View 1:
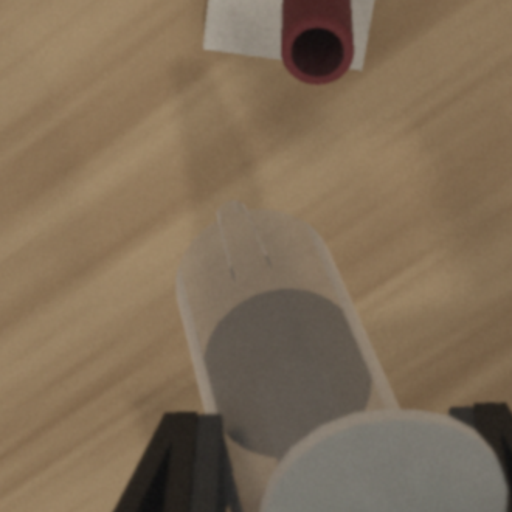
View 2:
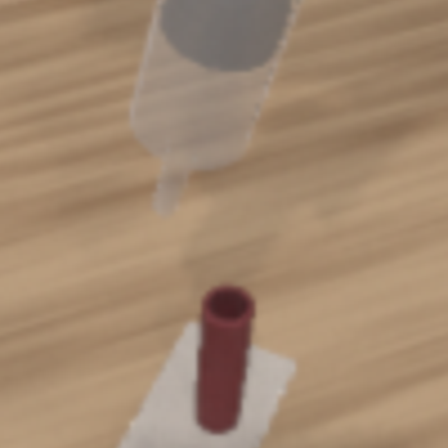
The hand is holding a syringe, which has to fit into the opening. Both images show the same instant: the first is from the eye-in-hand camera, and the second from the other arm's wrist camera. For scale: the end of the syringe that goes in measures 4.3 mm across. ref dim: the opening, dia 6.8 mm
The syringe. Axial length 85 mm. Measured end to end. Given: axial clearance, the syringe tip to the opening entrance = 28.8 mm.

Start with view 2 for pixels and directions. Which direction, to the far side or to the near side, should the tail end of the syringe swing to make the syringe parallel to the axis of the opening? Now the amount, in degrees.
Near side, 2 degrees

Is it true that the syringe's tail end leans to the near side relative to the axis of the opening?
No

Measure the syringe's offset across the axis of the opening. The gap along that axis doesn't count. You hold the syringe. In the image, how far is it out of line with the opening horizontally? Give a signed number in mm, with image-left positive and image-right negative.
+11 mm

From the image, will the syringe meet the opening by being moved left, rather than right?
No

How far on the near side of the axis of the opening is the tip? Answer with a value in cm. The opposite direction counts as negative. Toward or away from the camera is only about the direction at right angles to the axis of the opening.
0.5

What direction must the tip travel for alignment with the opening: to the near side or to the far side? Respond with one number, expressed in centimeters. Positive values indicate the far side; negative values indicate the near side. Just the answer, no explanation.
0.5

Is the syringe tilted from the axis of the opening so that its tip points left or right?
Left

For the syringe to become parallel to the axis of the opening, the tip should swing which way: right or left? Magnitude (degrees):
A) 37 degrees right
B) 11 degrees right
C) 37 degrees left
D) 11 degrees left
B
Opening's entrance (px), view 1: (317, 52)
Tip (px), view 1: (232, 213)
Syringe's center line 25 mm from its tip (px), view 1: (268, 320)
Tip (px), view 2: (163, 208)
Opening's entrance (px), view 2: (228, 304)
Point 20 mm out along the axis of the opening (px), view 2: (236, 227)
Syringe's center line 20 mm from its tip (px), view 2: (195, 106)
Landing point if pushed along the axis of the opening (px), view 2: (161, 322)
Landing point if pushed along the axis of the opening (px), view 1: (240, 103)

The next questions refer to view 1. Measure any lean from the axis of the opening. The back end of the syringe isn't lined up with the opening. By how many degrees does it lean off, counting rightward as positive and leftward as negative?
+10°

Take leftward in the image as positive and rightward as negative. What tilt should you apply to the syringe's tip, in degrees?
-10°

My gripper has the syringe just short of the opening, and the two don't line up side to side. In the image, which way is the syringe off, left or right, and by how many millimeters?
Left, 10 mm
